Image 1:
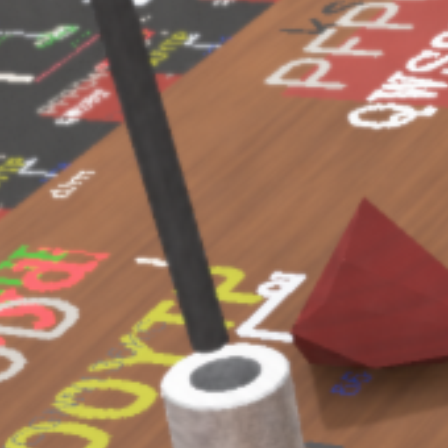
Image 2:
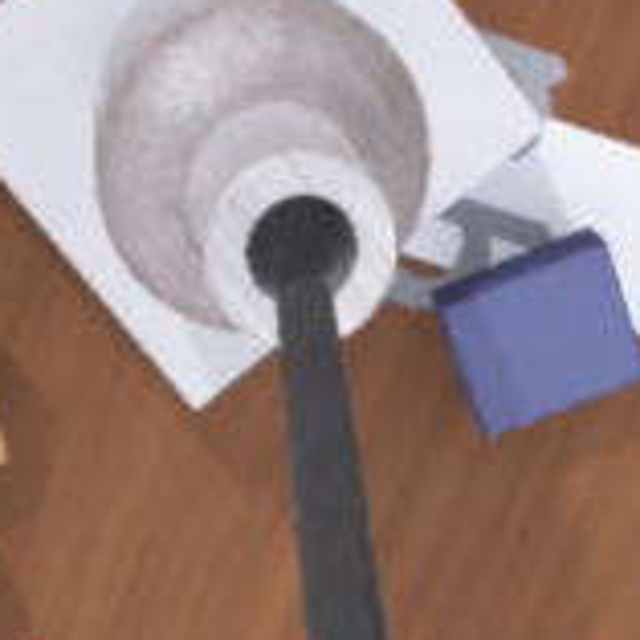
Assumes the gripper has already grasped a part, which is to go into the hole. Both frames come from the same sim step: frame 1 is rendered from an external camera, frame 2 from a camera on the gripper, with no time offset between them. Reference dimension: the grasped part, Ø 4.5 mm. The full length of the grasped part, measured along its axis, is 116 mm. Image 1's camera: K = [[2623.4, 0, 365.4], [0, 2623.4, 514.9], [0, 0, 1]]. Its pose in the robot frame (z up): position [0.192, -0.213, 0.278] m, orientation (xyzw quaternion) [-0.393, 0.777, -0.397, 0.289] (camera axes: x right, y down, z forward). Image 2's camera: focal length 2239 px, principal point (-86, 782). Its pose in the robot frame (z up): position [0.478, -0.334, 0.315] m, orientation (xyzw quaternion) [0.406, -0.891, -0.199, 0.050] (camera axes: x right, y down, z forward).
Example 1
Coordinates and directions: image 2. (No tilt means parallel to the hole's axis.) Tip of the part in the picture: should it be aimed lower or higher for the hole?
lower
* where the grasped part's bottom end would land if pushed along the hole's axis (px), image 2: (298, 290)
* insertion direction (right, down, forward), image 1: [0.14, 0.84, 0.52]
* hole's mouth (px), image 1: (225, 374)
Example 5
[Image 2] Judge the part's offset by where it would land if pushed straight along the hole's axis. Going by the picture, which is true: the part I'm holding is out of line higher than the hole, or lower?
lower
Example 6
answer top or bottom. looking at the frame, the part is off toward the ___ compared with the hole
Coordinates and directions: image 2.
bottom
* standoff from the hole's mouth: 6 mm
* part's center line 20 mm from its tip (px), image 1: (168, 198)
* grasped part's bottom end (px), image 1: (210, 342)
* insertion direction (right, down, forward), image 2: [0.07, -0.40, 0.92]
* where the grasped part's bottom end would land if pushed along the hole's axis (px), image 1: (219, 387)
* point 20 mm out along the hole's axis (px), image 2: (325, 301)
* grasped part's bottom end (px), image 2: (305, 305)
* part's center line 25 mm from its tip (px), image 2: (321, 434)
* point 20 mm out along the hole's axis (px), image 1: (196, 221)
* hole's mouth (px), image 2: (301, 251)
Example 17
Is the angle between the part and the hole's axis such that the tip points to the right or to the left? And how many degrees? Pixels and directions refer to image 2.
2° right
